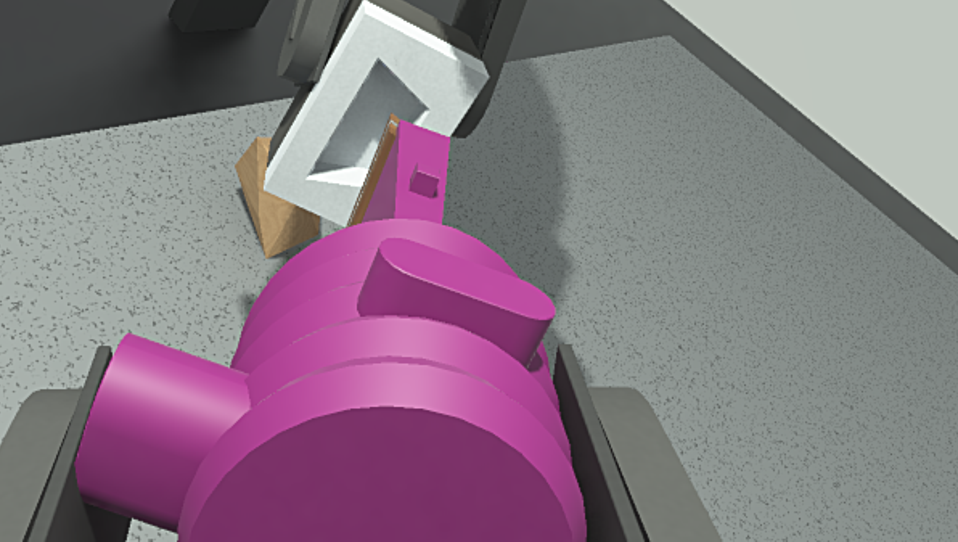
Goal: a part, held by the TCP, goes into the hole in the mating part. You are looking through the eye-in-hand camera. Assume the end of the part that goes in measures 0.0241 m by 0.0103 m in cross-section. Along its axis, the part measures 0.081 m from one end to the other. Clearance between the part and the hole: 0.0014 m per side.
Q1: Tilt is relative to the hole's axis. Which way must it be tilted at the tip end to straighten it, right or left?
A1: left
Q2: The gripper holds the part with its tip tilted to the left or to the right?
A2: The tip is tilted to the right.
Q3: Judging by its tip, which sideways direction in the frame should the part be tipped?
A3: Left
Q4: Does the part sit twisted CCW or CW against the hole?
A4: It sits twisted 9° CCW.
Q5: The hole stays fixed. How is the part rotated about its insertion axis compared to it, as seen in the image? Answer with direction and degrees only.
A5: counterclockwise 9 degrees
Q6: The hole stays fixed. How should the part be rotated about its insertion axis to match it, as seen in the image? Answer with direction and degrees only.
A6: clockwise 9 degrees
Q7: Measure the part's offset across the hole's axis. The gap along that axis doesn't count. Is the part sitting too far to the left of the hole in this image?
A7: No
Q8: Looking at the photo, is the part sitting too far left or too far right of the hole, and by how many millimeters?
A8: Too far right, 2.9 mm
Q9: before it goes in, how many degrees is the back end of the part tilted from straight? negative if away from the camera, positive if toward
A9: +7°
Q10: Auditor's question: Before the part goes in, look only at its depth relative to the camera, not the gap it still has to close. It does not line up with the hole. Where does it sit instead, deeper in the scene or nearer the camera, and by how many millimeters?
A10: Nearer the camera, 4.7 mm
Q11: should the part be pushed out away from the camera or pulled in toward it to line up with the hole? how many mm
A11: pushed out away from the camera, 4.7 mm
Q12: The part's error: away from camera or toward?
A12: Toward the camera.
